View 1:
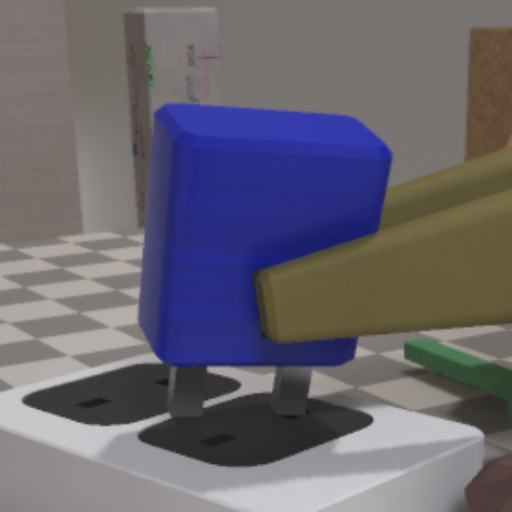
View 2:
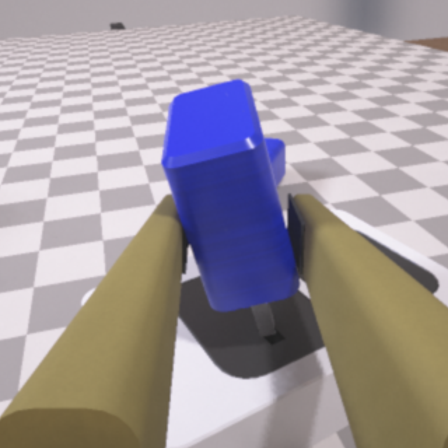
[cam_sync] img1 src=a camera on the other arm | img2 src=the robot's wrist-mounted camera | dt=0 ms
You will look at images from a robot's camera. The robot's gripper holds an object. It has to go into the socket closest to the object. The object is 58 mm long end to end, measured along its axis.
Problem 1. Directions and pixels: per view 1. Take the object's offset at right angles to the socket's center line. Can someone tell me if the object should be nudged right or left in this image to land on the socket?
It should be nudged right.

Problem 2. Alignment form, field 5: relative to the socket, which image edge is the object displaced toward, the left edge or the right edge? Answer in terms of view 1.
Left edge

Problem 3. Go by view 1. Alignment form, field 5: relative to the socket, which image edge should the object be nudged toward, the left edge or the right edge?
Right edge

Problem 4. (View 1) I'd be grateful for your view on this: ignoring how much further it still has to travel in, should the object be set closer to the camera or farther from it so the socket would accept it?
closer

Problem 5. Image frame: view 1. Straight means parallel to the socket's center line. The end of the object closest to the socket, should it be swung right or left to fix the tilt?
It should be swung right.

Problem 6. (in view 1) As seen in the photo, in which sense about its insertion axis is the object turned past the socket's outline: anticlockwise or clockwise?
clockwise

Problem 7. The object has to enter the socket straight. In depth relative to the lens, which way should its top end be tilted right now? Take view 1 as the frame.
Away from the lens

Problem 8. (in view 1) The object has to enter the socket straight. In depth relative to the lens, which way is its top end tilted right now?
Toward the lens
